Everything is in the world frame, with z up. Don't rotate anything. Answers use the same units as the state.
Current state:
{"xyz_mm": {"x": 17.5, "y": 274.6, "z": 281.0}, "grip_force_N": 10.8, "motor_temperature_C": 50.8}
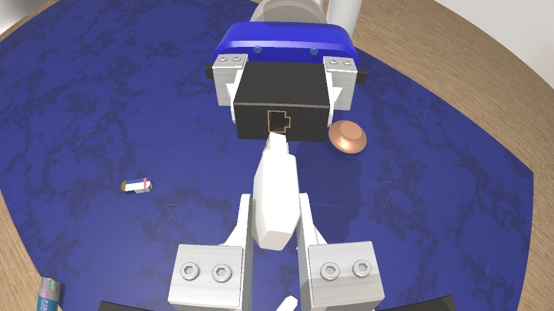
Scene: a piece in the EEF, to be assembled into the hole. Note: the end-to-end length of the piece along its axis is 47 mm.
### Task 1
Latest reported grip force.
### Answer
10.8 N

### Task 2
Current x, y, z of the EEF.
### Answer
{"x": 17.5, "y": 274.6, "z": 281.0}
